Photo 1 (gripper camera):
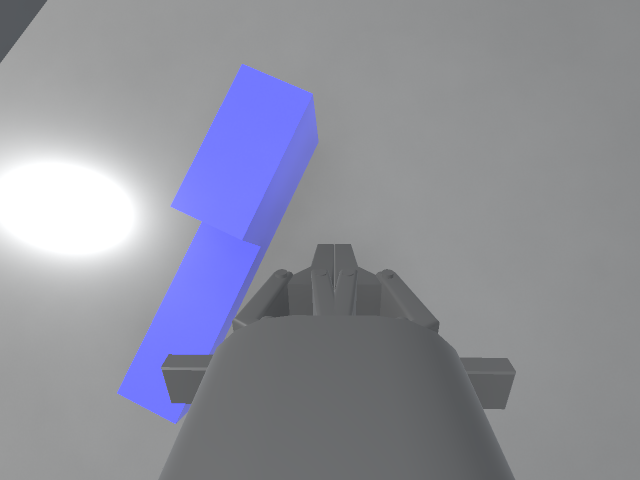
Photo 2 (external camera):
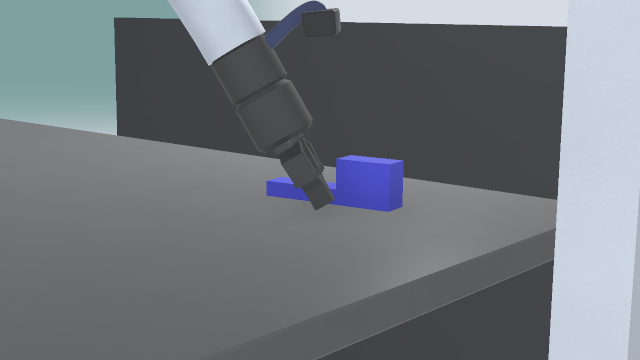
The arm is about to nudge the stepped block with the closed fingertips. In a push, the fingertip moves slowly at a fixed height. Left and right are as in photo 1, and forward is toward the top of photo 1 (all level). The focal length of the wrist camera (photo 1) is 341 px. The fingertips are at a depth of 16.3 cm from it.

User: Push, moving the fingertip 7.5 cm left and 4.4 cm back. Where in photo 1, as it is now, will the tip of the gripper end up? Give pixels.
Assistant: (176, 355)

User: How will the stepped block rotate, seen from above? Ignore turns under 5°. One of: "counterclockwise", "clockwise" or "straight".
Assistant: clockwise
